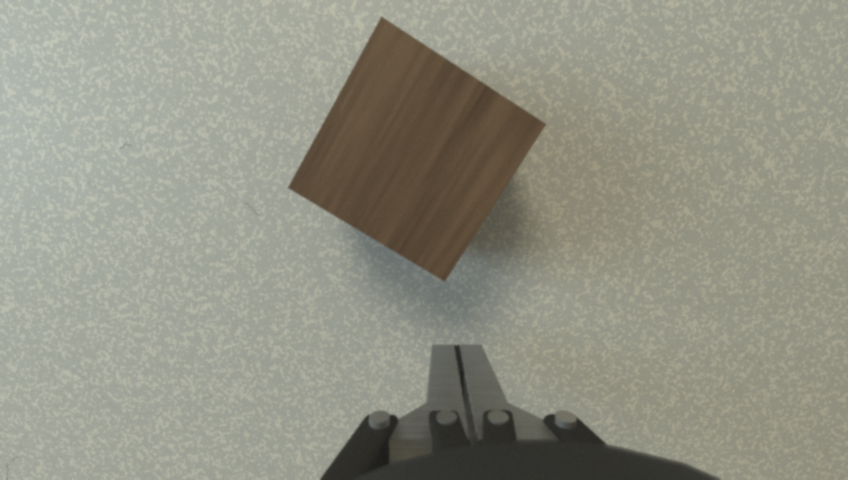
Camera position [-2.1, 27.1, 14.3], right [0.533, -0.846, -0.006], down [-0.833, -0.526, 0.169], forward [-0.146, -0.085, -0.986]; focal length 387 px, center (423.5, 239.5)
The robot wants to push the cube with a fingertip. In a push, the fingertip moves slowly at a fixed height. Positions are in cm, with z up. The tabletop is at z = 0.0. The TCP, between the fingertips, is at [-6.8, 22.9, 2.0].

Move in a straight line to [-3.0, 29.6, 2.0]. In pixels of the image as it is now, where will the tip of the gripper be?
[344, 154]

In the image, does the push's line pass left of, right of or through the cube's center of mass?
Left of it

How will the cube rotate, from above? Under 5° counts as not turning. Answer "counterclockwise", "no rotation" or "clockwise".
clockwise

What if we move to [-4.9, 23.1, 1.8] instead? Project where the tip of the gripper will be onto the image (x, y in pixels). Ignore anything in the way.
[482, 307]

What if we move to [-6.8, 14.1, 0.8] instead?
[645, 459]
